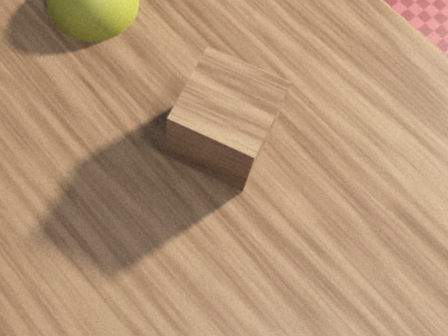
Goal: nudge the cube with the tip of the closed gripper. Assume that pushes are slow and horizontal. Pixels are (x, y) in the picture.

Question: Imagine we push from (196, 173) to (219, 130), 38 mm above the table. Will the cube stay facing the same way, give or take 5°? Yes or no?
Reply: Yes
